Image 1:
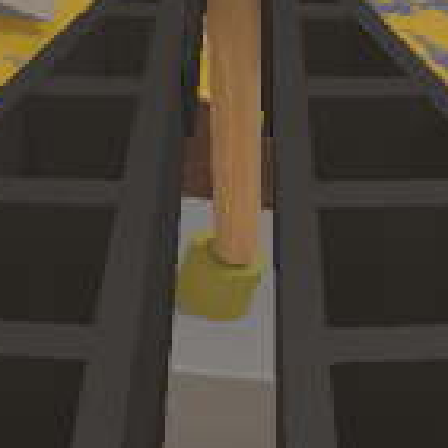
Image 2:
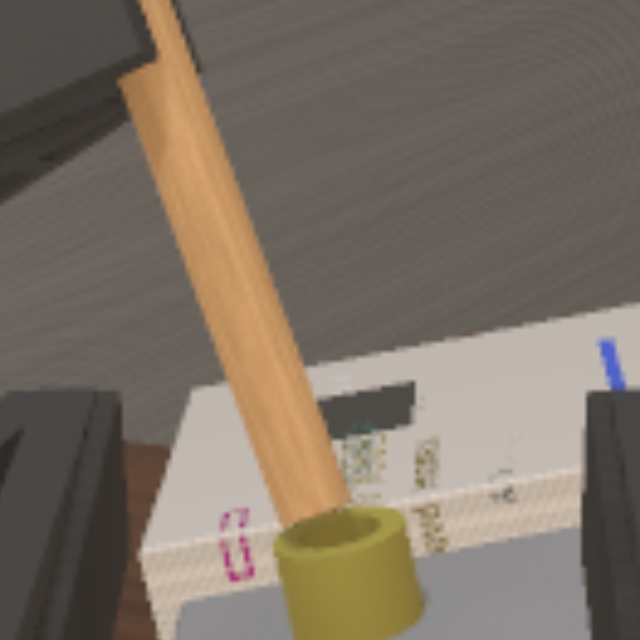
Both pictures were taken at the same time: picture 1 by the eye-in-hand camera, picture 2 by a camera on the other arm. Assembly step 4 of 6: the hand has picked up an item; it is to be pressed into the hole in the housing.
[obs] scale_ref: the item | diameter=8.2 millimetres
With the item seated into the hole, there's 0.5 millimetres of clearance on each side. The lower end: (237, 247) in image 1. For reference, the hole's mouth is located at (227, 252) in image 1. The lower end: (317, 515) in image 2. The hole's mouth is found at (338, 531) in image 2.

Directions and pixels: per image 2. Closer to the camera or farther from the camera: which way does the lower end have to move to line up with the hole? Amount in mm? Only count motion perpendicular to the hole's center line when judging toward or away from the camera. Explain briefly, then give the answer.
Image 2: lower end at (317, 515), hole at (338, 531)
Image 1: lower end at (237, 247), hole at (227, 252)
Let g be the gap along the axis, d the offset away from image 2's camera, and s the offset to the right in image 2
s ≈ -1.8 mm
In image 2 it looks 2.2 mm out along the axis: 0.94 g + 0.33 d = 2.2
In image 1 it looks 1.4 mm across the axis (right is positive): -0.9 d - 0.43 s = 1.4
Solving: g = 2.6 mm, d = -0.7 mm
Answer: Farther, 0.7 mm
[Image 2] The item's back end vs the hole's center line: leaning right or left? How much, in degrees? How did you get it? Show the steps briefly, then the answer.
Lower end at (317, 515)
50 mm back along its center line: (158, 79)
If it were straight, that would be at (213, 57)
The difference has a component of 61.4 px left
At about 9.61 px/mm, that's 61.4 / 9.61 = 6.4 mm
Its back end leans asin(6.4 / 50) = 7° that way, so its lower end points right
Answer: Left, 7 deg
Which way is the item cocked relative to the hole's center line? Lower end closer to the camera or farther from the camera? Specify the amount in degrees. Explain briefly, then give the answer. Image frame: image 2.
If it were straight, the item would be seen about 71° from end-on
It's seen about 91° from end-on
Its back end leans 91 - 71 = 20° farther from the camera, so its lower end points closer to the camera
Answer: Closer, 20 deg
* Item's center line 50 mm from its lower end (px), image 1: (233, 14)
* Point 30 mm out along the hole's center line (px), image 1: (277, 113)
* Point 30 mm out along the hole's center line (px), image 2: (279, 265)
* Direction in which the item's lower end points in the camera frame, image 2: [0.34, 0.94, -0.03]
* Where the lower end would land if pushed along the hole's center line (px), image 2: (322, 537)
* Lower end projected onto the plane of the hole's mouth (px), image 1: (233, 258)
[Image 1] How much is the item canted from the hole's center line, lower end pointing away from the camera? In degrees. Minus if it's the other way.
16
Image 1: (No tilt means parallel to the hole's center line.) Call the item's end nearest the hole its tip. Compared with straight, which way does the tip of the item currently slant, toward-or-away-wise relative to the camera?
Away from the camera
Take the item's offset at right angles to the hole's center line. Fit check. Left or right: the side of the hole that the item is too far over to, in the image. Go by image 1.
Right
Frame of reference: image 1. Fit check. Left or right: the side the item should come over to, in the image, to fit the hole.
Left
